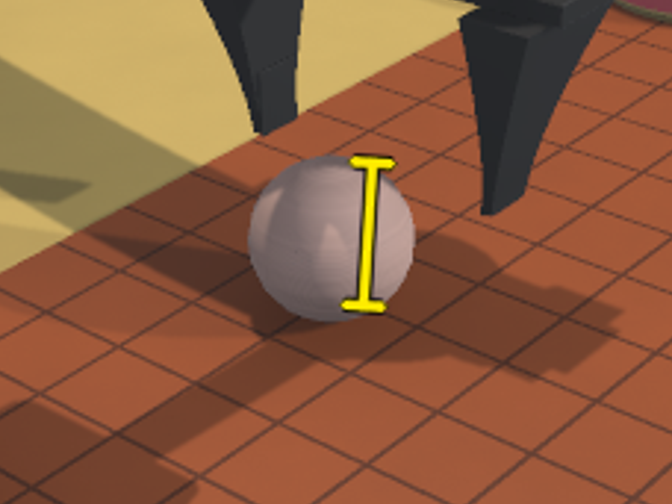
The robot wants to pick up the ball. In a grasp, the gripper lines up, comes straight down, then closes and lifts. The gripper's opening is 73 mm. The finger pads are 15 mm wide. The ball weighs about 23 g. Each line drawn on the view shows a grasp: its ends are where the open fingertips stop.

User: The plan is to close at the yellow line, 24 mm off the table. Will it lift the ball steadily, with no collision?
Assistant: Yes.
